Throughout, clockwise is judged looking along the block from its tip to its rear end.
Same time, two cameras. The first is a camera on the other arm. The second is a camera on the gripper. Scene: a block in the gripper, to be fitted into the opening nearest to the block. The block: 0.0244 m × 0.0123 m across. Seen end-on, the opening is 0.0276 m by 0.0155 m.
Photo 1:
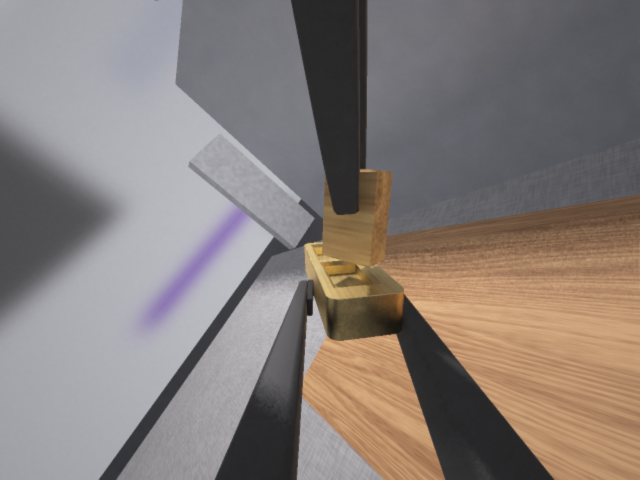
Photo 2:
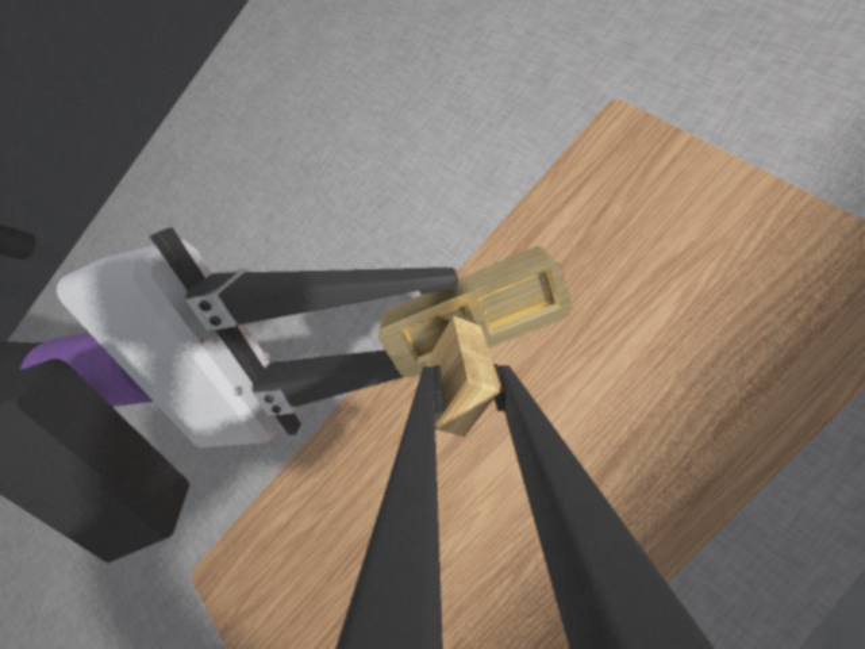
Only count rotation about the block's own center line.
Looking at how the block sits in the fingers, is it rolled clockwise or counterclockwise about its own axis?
counterclockwise
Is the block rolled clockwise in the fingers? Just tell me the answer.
no
